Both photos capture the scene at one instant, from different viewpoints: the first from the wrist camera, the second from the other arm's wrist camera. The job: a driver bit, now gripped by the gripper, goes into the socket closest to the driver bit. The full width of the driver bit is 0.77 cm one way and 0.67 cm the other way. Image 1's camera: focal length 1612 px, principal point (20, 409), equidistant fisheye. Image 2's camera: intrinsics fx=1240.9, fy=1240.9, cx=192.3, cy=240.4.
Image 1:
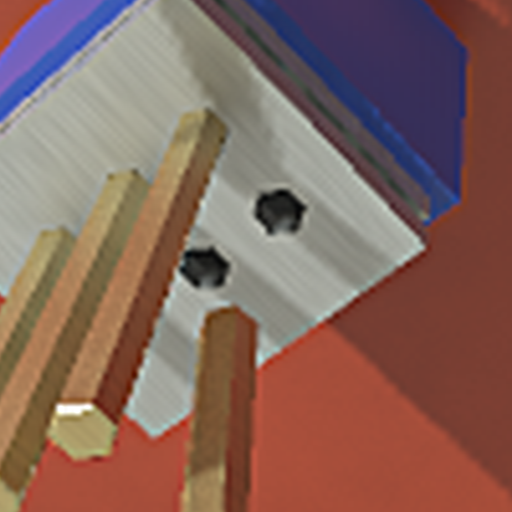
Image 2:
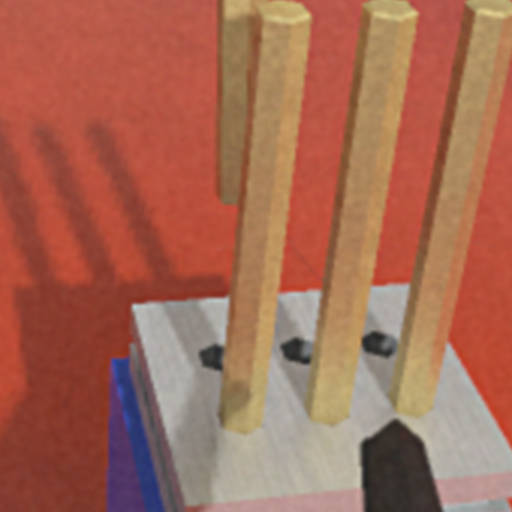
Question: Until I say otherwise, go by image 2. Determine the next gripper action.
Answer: Swing the driver bit's tail end 4° right and 7° towards the camera, pivoting on its tip. Shift the driver bit 0.6 mm left and 2.7 mm away from the camera. Then guide it straight in.
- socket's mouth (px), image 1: (278, 212)
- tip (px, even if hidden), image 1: (228, 326)
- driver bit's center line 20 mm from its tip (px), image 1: (220, 430)
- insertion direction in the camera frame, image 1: [0.26, -0.56, 0.78]
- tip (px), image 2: (237, 198)
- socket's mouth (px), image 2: (219, 357)
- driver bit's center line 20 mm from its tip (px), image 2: (240, 79)
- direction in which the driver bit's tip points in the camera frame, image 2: [0.00, 0.89, 0.45]
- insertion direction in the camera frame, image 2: [-0.06, 0.83, 0.56]
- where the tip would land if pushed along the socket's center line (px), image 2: (222, 368)
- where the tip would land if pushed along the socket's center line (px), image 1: (266, 197)
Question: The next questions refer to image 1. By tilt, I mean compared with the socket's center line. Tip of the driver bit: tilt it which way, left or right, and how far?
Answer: 7° to the right
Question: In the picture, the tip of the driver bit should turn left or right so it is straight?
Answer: right
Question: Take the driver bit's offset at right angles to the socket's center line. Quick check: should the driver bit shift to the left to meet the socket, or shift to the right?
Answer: It should shift to the right.
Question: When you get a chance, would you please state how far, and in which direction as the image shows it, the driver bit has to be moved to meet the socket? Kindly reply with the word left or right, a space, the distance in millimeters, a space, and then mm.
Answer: right 2.3 mm
